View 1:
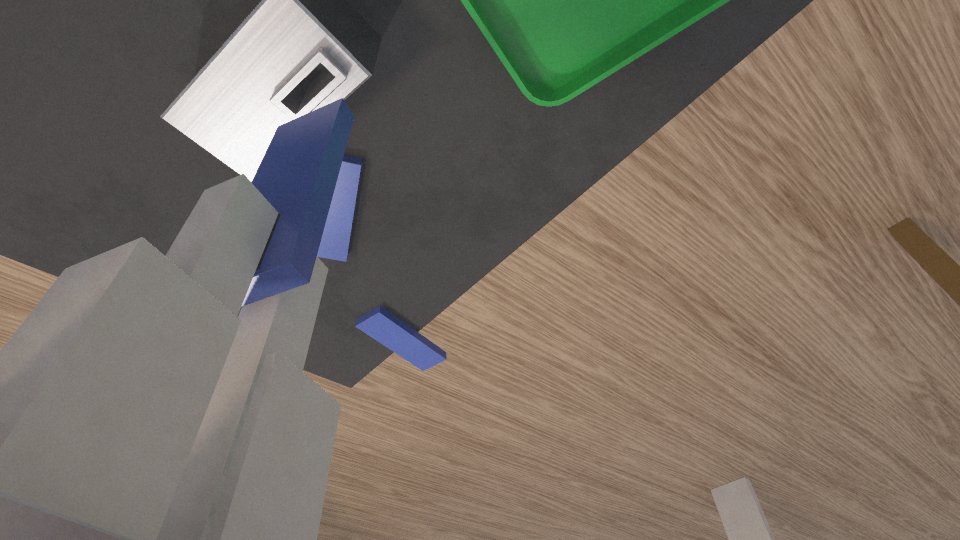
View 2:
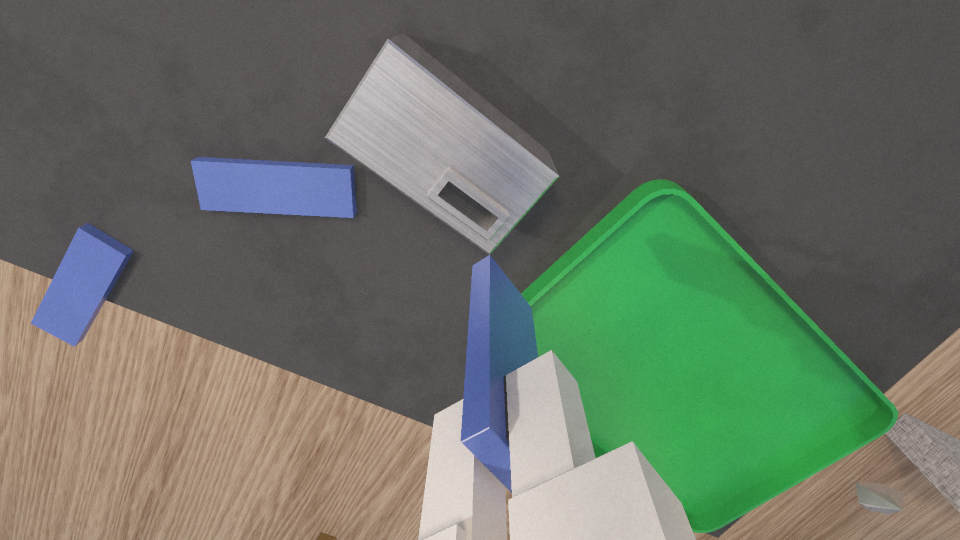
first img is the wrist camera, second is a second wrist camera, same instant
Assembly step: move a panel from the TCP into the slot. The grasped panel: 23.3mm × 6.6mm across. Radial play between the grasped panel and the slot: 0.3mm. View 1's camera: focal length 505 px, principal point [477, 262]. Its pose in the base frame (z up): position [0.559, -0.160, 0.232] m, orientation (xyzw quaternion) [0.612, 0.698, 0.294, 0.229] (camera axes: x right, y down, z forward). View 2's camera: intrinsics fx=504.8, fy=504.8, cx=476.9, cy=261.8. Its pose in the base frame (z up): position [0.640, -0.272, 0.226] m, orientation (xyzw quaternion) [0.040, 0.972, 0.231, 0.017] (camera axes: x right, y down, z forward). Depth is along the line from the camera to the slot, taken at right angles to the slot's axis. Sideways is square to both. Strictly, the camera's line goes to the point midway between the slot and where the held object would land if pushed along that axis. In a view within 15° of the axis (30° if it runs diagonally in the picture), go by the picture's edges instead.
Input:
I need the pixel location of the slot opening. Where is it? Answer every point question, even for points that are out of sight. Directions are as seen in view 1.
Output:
[307, 89]

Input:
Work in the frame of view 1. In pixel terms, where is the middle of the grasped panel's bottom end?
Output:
[316, 121]

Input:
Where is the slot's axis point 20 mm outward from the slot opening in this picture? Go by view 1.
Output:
[296, 114]

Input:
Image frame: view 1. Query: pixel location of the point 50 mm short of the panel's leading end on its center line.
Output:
[277, 225]

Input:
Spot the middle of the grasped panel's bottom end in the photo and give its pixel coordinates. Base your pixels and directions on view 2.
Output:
[502, 286]

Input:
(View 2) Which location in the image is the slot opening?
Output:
[468, 206]

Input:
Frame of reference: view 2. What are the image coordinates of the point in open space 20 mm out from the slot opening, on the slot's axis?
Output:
[466, 227]

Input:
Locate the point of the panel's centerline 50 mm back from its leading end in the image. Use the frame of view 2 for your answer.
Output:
[507, 395]

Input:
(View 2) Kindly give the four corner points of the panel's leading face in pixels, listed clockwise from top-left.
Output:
[472, 265], [489, 254], [531, 307], [514, 317]

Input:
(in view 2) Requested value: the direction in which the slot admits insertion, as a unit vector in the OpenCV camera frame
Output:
[0.01, -0.45, 0.89]

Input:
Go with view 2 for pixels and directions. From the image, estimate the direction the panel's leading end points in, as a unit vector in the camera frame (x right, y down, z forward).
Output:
[0.02, -0.46, 0.89]

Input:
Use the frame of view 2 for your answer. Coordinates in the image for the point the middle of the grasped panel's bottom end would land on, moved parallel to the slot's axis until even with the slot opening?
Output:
[499, 233]

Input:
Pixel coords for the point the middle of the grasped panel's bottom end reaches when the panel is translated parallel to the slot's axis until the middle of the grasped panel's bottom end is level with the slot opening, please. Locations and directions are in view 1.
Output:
[338, 65]

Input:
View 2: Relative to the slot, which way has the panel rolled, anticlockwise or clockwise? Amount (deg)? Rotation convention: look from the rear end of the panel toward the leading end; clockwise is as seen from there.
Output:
clockwise, 16 degrees

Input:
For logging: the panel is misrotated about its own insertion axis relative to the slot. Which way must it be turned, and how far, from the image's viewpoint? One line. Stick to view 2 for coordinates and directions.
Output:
counterclockwise 16 degrees

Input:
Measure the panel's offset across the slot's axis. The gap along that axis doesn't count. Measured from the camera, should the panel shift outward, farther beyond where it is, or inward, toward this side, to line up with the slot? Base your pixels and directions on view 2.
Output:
Inward

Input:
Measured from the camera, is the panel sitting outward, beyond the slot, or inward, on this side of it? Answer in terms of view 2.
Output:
Outward

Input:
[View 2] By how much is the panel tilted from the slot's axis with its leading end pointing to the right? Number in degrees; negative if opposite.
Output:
1

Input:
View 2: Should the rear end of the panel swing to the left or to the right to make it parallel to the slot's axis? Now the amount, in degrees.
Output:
right, 1 degree

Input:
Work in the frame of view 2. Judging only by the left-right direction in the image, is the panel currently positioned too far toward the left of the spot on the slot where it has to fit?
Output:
No

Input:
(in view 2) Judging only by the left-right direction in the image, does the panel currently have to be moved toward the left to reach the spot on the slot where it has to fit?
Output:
Yes

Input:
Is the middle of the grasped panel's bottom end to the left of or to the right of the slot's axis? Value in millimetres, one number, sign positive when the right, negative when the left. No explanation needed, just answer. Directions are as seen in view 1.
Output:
6.4
